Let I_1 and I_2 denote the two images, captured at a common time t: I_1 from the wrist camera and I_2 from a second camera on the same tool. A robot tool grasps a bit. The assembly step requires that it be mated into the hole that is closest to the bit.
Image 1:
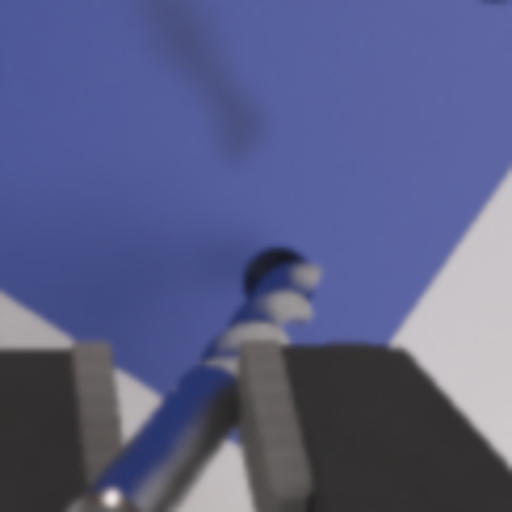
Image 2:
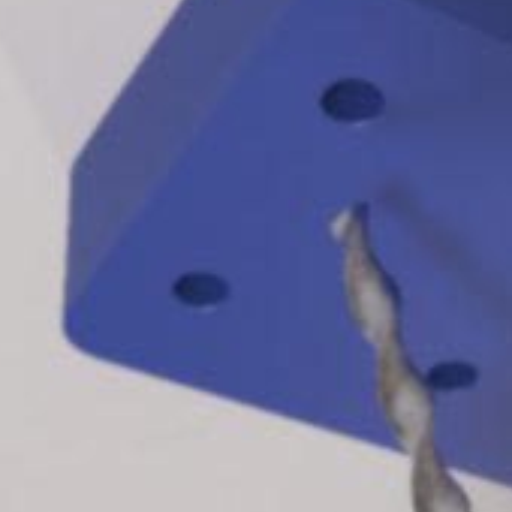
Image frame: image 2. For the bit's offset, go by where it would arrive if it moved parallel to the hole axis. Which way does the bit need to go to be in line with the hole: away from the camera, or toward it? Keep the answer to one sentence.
It needs to go toward the camera.

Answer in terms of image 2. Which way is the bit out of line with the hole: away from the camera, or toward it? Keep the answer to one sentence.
It is out of line away from the camera.

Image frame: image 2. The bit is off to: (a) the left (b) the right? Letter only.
a

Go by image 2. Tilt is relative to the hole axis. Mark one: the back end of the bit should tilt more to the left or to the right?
left
